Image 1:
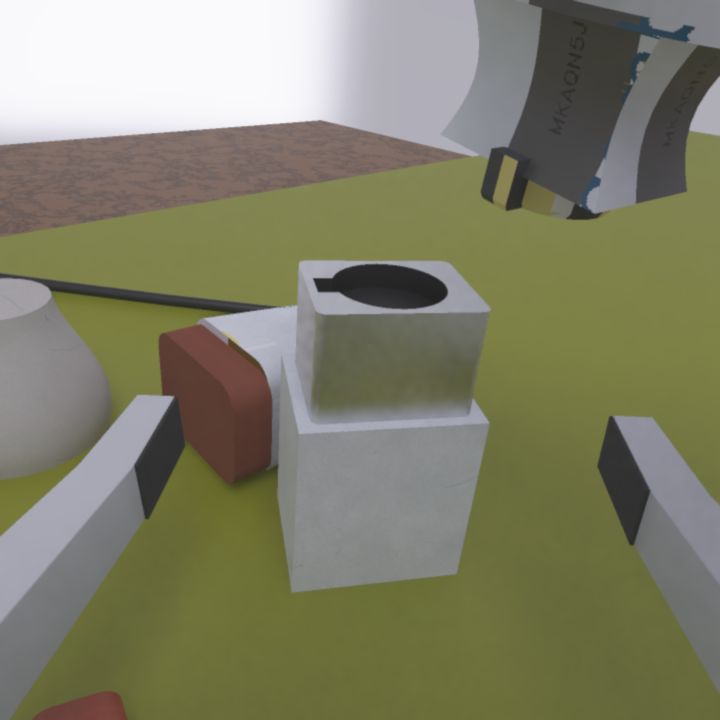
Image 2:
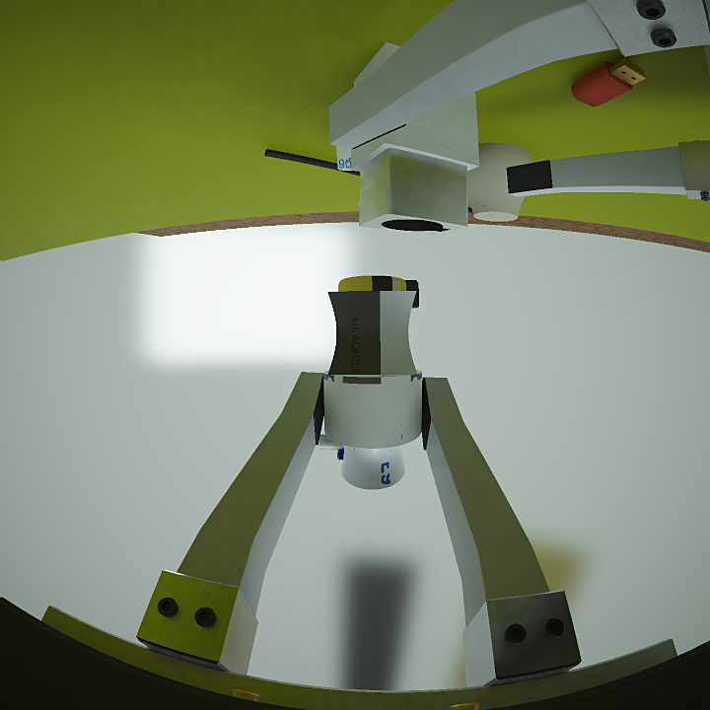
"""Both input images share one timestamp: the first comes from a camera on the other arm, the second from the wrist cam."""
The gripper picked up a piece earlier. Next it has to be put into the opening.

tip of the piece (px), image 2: [372, 281]
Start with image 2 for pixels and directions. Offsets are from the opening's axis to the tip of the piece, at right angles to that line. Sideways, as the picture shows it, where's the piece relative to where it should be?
Too far left
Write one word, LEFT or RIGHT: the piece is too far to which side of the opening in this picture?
LEFT
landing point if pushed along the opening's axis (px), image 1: [521, 314]
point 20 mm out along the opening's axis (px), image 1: [400, 196]
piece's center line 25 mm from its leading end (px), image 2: [373, 352]
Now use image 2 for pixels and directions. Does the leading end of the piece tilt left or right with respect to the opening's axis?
left
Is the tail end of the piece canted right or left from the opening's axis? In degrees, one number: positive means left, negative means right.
-3
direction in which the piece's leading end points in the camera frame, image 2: [-0.01, -1.00, 0.01]
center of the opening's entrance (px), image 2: [412, 225]
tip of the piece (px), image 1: [549, 193]
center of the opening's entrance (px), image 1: [390, 284]
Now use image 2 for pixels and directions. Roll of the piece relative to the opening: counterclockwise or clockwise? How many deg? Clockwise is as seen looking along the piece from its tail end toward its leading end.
counterclockwise, 24°
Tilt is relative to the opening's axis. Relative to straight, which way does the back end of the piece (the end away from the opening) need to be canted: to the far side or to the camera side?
Far side
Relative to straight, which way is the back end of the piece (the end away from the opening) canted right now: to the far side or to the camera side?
Camera side
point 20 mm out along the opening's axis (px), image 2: [411, 272]
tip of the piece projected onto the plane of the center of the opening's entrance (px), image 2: [374, 210]
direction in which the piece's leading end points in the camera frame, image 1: [-0.13, 0.79, 0.60]
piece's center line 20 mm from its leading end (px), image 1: [584, 84]
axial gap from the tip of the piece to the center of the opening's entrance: 25.6 mm
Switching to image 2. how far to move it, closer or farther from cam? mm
farther, 25.8 mm
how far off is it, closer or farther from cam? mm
closer, 25.8 mm
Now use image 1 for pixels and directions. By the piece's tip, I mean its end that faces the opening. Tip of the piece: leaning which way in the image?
Left
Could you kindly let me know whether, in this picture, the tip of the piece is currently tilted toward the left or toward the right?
The tip is tilted toward the left.
